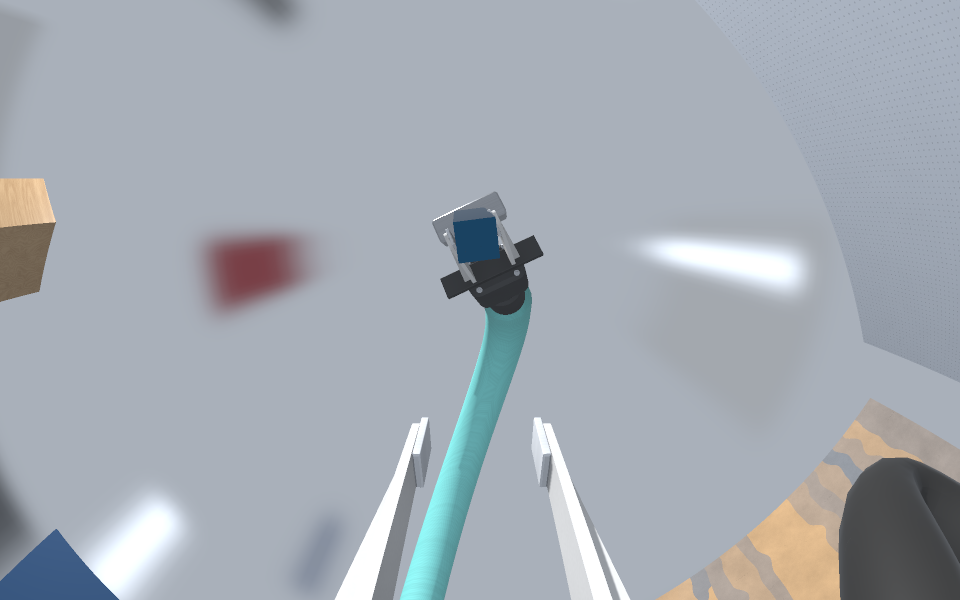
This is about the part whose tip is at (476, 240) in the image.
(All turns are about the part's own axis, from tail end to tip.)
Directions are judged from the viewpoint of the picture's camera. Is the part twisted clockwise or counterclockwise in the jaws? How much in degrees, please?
Clockwise, 18°
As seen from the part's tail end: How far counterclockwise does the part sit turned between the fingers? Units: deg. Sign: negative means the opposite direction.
+18
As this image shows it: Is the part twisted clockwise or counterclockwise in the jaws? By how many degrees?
Clockwise, 18°
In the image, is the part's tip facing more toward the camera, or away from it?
Toward
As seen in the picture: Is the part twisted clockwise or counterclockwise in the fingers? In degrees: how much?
Clockwise, 18°
